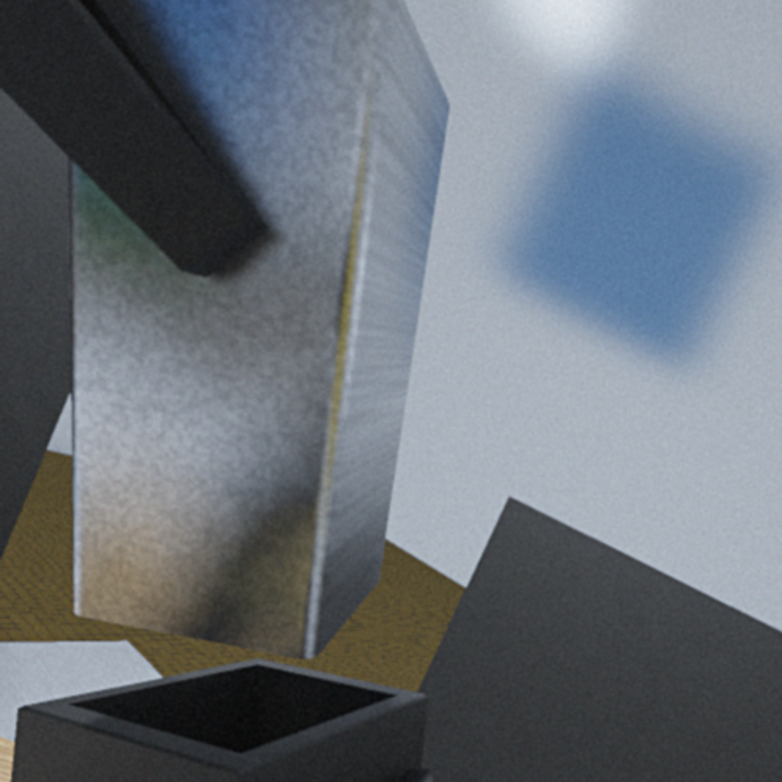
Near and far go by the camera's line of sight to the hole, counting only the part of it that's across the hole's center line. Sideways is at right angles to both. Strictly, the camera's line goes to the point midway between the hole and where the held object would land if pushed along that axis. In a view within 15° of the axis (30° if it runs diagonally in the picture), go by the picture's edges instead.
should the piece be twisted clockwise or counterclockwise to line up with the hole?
clockwise

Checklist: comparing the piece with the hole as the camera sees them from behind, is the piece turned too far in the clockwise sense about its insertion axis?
No

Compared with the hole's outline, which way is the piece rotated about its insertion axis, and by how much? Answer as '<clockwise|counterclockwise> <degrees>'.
counterclockwise 23

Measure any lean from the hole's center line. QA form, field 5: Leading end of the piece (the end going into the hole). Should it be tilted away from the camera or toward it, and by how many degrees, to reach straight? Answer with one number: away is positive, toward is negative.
-18°

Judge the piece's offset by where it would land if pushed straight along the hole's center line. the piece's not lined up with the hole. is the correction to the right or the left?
to the right

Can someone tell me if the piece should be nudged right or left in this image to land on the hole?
It should be nudged right.

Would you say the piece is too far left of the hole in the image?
Yes
